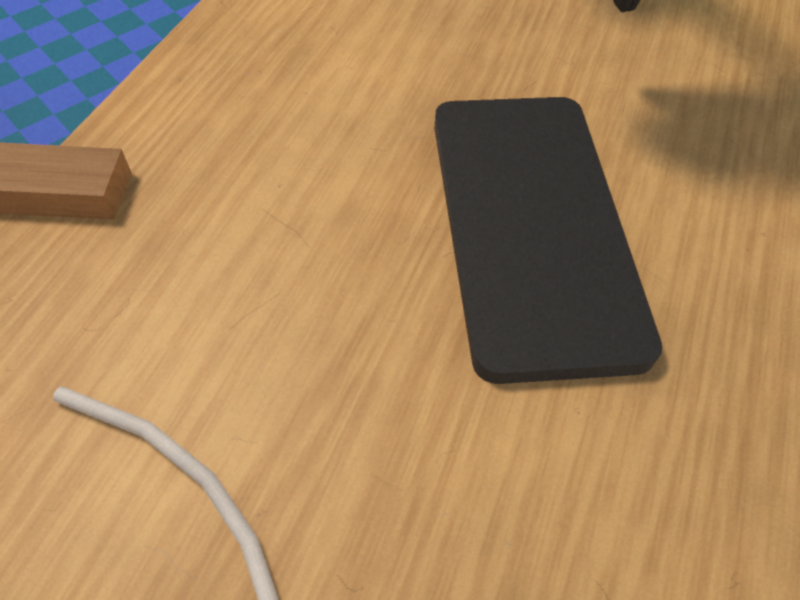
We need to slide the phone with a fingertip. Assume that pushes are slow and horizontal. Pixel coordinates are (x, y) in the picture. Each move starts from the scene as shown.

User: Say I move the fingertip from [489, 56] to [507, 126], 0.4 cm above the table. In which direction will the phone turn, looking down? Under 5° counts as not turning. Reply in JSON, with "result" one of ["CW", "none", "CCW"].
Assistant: {"result": "none"}

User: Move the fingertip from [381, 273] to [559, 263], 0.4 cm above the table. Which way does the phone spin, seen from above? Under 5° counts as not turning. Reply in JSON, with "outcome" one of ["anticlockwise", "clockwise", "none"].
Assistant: {"outcome": "anticlockwise"}

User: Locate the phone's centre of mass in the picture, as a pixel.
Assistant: [533, 221]

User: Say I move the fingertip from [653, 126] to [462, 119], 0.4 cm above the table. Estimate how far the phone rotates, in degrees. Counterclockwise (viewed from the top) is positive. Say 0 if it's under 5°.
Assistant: 33

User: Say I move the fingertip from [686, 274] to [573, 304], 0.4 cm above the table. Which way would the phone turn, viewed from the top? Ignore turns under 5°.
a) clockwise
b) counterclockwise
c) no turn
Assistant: a

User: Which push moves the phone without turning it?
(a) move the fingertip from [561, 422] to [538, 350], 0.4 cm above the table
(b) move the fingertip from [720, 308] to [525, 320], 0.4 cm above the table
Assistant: (a)
